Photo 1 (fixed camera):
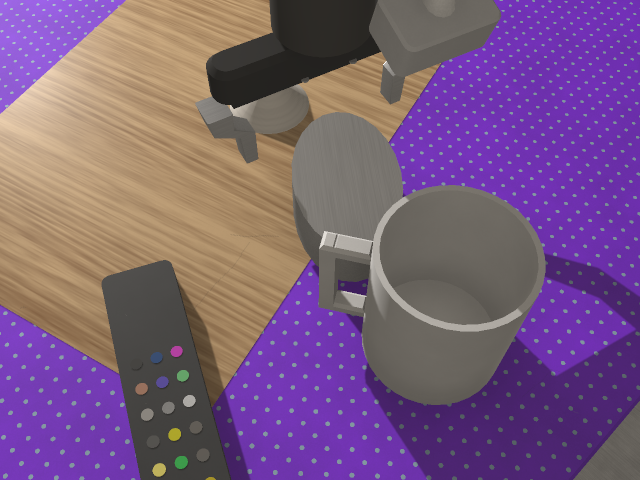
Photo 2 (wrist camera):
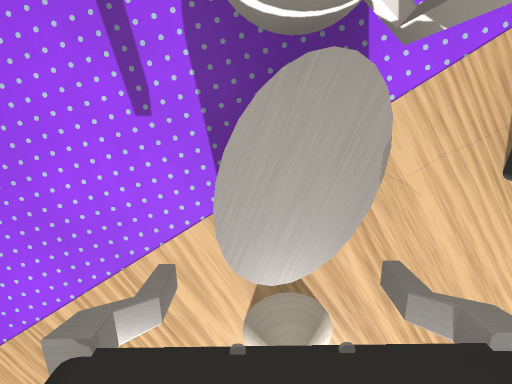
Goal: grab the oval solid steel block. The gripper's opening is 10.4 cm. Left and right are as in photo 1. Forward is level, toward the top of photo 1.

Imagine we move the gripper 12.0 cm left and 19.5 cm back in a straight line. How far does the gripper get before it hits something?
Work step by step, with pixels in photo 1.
Path of the gripper's tip: [321, 124] to [99, 393]
Height above the table: 3.7 cm to 3.7 cm
After 2.7 cm, a finger hits the oval solid steel block at [372, 124].
Answer: About 2.7 cm
